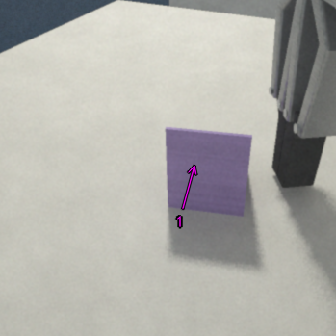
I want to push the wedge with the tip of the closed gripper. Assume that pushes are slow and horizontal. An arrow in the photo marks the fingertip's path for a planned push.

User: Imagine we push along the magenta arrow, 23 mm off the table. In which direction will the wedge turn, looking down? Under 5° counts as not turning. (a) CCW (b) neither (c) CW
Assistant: c

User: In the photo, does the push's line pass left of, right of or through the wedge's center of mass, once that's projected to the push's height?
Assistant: Left of it

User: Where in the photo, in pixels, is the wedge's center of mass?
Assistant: (209, 170)

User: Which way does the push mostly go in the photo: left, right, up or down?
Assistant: up

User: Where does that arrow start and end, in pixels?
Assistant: From (182, 208) to (194, 166)
